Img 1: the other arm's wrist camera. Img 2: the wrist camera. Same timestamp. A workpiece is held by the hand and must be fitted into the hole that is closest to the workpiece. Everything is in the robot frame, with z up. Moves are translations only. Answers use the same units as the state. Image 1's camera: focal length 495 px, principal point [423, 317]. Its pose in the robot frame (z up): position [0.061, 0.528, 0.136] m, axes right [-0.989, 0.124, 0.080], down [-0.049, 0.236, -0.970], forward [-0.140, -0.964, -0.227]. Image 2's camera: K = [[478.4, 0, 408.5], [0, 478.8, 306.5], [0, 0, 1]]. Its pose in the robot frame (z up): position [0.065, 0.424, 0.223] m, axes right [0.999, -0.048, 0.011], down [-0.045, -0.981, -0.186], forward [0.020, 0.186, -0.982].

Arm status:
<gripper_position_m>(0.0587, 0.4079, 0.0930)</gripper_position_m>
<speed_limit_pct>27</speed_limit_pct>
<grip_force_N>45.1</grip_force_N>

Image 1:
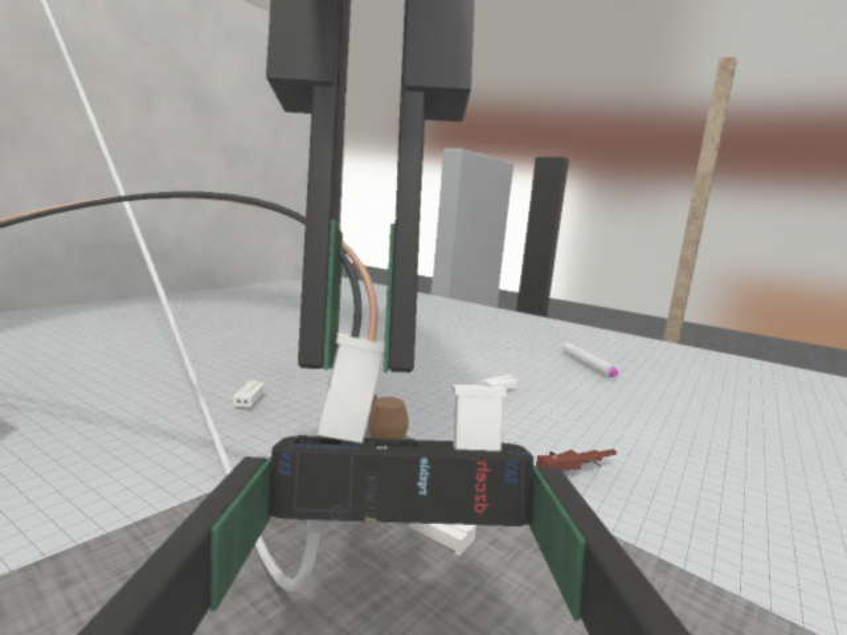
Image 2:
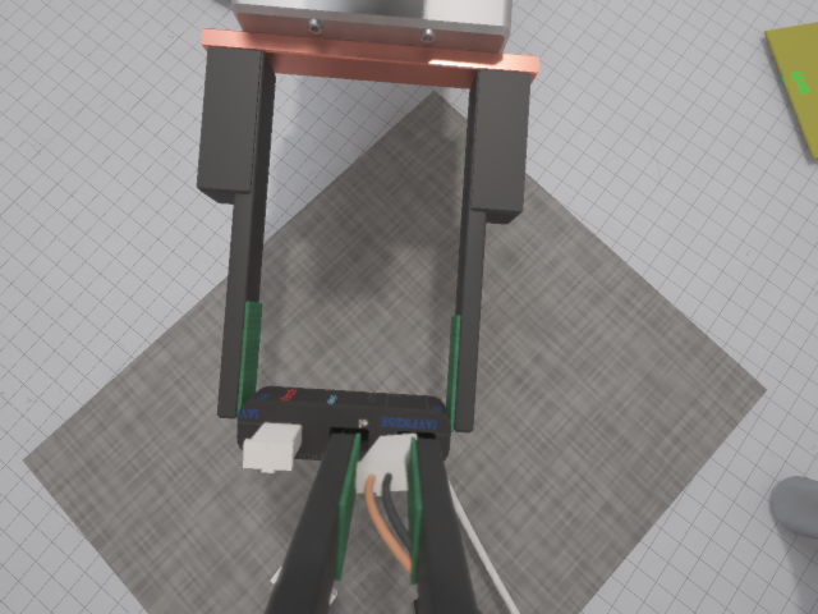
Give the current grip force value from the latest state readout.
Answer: 45.1 N
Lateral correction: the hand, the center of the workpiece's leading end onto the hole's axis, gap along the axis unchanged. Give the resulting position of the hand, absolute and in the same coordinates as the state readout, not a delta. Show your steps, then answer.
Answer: Now at (0.0587, 0.4079, 0.0930)
Move by (0.0049, 0.0000, 0.0000)
x: 0.0587 + 0.0049 = 0.0636
y: 0.4079 + 0.0000 = 0.4079
z: 0.0930 + 0.0000 = 0.0930
=> (0.0636, 0.4079, 0.0930)
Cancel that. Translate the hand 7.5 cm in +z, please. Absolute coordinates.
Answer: (0.0587, 0.4079, 0.1680)
